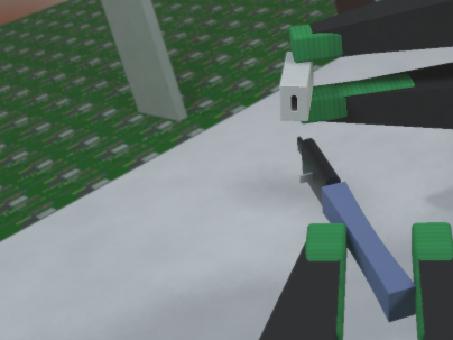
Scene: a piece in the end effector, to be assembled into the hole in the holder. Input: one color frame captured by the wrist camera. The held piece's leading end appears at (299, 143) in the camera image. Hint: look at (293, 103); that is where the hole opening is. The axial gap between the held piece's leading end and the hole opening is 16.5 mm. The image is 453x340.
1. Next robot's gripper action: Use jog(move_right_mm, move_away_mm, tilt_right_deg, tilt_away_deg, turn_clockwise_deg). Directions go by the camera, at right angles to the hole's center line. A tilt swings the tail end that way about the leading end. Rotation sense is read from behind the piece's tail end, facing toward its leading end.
jog(-3.2, -2.9, -23, 1, 2)
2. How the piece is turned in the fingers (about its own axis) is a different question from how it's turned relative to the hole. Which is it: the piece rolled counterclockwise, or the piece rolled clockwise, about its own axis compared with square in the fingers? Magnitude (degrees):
Clockwise, 1°
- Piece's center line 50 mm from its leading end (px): (373, 258)
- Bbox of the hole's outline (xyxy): [290, 95, 297, 111]
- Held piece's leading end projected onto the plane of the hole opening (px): (303, 114)
